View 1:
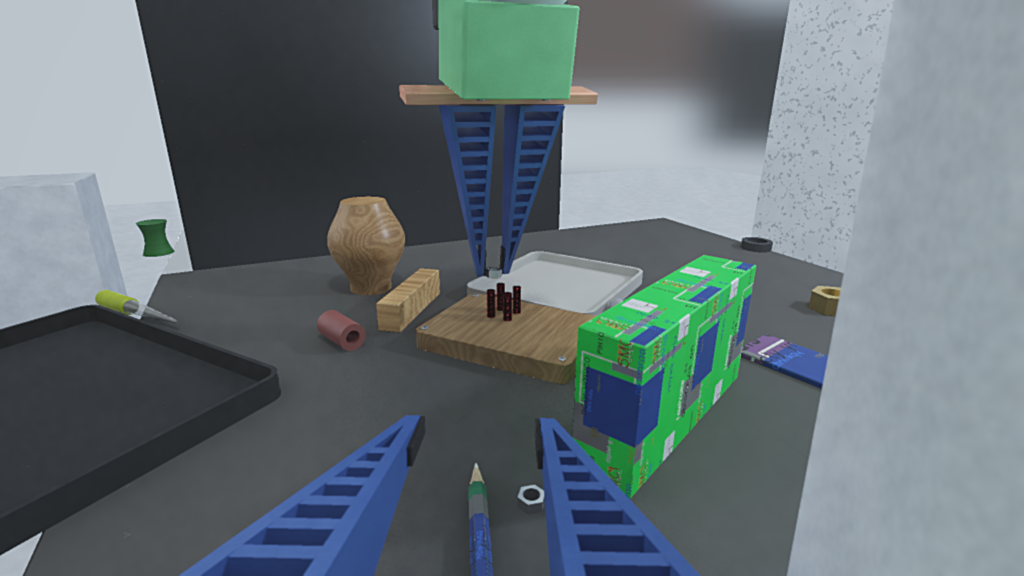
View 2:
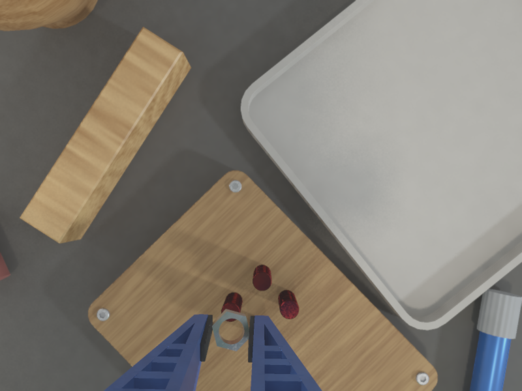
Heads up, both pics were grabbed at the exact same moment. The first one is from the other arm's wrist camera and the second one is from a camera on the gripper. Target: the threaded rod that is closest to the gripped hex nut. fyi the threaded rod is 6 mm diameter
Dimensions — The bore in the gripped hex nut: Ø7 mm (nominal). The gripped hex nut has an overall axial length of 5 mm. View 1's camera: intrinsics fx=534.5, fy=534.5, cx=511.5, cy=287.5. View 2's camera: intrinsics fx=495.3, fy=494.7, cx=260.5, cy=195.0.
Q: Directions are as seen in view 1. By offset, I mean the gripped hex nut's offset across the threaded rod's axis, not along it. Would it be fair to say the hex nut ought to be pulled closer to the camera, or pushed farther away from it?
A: pushed
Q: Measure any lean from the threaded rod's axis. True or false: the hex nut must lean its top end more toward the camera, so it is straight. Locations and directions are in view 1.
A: True
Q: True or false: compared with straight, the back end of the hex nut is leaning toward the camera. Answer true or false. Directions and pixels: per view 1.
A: false
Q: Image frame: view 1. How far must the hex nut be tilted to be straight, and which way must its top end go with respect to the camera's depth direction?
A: 6 degrees, top end toward the camera
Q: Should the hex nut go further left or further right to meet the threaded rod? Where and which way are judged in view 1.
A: left
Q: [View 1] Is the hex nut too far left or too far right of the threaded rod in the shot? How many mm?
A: Right, 1.3 mm
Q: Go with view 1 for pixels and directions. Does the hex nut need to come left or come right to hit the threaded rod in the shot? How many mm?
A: Left, 1.3 mm
